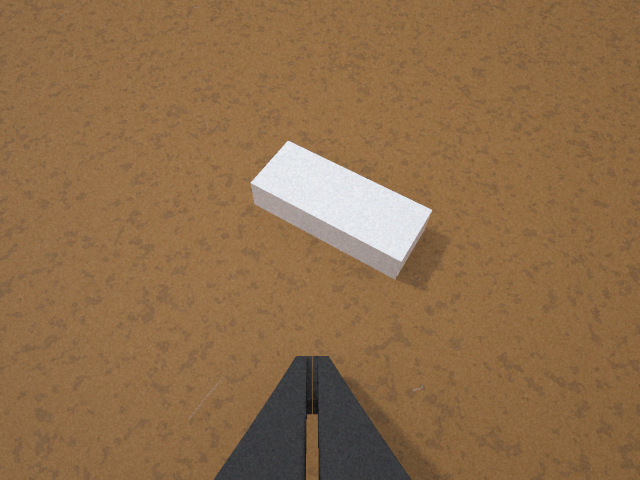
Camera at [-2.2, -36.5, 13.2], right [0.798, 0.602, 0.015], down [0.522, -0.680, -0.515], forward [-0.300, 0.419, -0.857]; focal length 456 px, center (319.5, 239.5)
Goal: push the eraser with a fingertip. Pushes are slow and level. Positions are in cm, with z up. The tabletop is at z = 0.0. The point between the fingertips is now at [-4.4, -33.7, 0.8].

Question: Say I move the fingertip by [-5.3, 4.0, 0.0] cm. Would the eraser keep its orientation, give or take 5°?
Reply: No

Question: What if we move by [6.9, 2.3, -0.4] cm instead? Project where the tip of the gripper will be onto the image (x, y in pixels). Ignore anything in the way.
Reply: [580, 459]

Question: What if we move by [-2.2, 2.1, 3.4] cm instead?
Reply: [293, 200]

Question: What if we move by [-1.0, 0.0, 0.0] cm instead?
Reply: [284, 340]

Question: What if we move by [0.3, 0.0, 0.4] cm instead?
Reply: [321, 364]

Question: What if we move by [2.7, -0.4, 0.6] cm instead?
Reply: [392, 435]
